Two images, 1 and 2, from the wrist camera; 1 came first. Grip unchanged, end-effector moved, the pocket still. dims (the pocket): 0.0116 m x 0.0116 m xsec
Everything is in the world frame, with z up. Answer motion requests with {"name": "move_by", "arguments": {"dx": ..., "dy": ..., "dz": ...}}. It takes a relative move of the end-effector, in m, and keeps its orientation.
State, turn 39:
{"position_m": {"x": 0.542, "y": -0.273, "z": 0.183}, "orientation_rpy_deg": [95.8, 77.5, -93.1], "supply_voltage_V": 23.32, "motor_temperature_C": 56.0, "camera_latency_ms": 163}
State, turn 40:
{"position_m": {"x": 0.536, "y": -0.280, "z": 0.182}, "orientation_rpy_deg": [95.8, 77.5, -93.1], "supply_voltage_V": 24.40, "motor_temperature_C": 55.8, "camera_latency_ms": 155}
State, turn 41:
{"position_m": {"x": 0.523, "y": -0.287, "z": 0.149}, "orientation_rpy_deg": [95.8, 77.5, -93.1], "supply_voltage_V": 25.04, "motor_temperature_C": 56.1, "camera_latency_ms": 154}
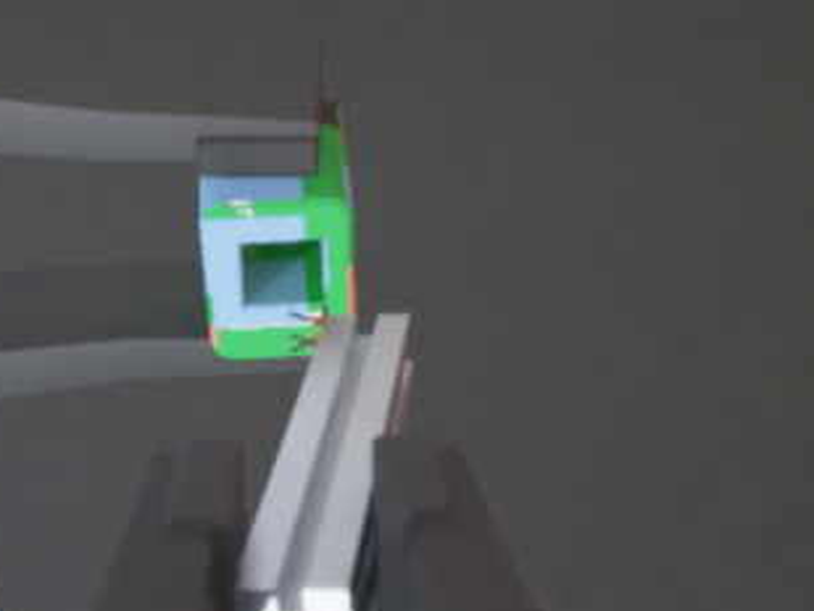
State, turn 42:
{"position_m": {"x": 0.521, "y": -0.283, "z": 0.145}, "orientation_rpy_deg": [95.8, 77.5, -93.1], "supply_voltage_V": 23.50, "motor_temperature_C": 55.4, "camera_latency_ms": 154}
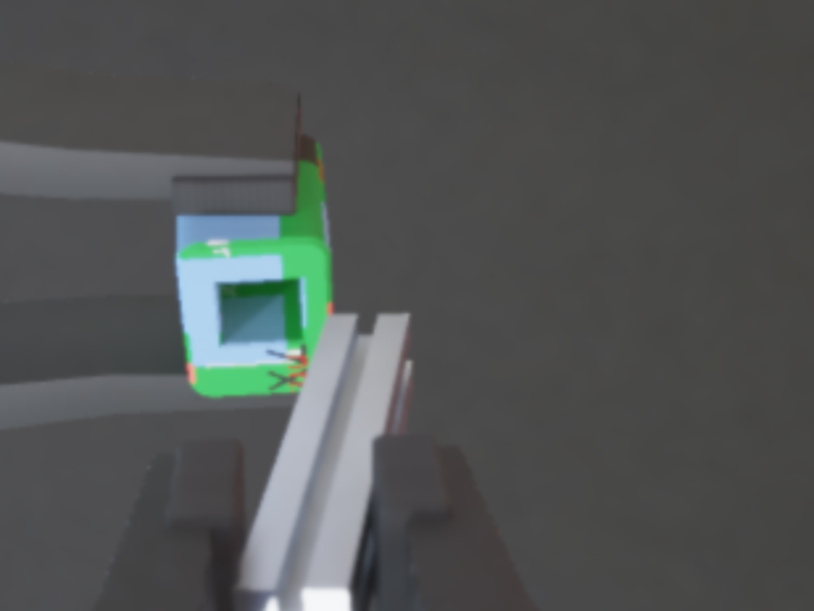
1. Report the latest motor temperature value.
55.4 C

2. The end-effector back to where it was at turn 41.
{"name": "move_by", "arguments": {"dx": 0.002, "dy": -0.004, "dz": 0.004}}
